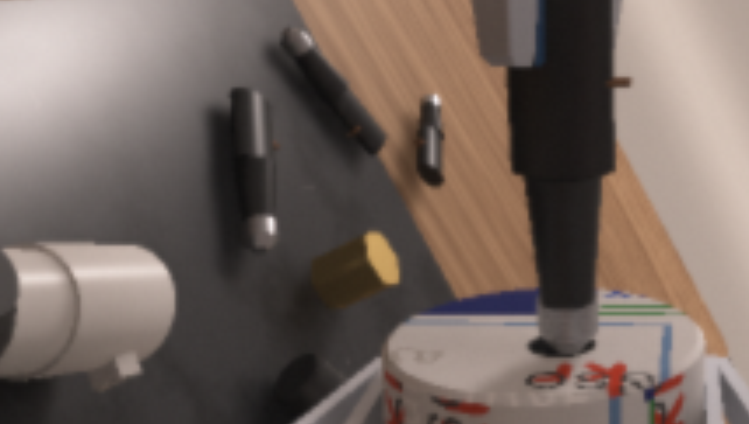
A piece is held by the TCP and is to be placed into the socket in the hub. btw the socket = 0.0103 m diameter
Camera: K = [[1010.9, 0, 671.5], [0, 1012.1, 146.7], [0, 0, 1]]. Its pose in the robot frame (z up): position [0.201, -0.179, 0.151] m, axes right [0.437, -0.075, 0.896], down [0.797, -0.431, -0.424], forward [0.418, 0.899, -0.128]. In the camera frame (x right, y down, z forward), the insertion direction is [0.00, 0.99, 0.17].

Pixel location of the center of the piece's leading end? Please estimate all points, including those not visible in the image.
(569, 348)

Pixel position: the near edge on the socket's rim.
(561, 357)

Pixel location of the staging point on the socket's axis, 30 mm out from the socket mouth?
(558, 152)

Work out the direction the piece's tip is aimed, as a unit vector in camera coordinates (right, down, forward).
[0.00, 0.96, 0.27]

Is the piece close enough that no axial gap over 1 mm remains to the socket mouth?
yes

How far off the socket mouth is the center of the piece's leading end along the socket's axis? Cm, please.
0.07 cm

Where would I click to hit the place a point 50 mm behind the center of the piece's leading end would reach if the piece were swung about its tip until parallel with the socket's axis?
(564, 12)

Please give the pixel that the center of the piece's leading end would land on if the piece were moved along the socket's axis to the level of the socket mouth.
(569, 353)

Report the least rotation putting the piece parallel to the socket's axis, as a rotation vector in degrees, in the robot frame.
[-3, 1, -5]

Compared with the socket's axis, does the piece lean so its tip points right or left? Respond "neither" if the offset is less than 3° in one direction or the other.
neither

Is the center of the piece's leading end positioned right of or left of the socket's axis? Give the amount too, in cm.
right, 0.11 cm

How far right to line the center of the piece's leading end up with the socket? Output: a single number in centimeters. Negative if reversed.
-0.11

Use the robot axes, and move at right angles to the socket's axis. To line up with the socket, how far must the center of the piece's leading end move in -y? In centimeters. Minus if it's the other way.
-0.35

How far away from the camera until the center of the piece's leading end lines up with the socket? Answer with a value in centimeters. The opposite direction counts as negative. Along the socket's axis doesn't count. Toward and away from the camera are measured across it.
0.37

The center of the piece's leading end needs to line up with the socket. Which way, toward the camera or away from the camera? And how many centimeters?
away, 0.37 cm

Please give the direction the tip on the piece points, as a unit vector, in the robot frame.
[0.88, -0.17, -0.44]

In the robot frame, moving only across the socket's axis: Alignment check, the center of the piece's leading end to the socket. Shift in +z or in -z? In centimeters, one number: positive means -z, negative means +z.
0.16

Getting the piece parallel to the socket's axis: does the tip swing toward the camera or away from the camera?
toward

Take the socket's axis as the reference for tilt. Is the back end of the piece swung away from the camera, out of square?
No

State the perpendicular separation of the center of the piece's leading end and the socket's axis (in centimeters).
0.39 cm
